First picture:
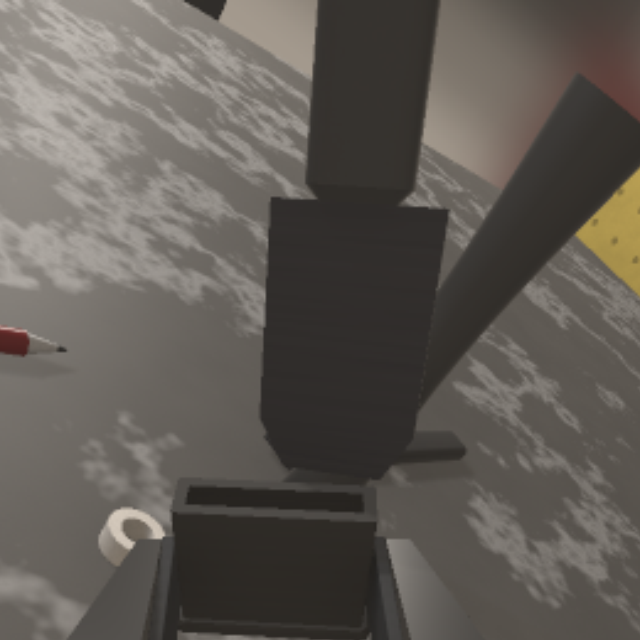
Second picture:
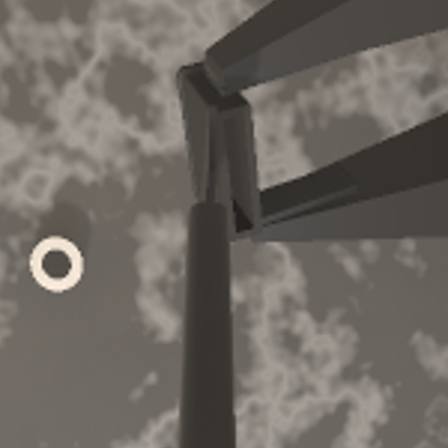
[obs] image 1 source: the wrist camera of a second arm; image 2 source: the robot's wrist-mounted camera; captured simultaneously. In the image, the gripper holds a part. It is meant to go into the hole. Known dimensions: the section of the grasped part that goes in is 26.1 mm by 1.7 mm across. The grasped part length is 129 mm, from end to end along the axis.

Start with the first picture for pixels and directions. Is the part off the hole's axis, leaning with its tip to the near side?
yes
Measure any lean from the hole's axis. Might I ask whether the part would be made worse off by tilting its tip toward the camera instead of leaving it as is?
Yes
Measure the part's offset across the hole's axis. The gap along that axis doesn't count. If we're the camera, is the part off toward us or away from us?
away from us
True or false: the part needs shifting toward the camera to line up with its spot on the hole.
True
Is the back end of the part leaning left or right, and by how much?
Right, 1.8°
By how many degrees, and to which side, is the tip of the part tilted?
1.8° to the left
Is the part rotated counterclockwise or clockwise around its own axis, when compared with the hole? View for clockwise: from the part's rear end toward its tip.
clockwise
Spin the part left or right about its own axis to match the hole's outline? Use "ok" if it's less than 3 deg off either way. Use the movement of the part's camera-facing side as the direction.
right
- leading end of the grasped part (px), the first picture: (331, 472)
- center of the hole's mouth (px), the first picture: (275, 499)
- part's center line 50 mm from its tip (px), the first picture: (365, 130)
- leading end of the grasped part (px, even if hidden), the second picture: (207, 149)
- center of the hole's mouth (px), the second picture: (239, 177)
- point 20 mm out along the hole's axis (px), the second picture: (266, 213)
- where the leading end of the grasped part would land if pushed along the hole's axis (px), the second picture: (206, 148)
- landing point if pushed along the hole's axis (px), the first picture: (330, 475)
